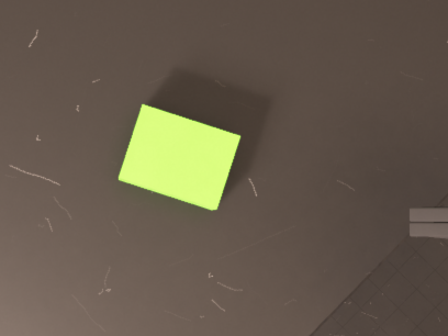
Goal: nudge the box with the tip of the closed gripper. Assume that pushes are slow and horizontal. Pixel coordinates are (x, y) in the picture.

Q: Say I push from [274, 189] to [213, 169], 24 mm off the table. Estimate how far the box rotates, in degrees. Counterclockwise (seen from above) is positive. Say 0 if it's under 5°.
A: 0

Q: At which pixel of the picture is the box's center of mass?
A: [178, 158]

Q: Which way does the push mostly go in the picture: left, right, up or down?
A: left
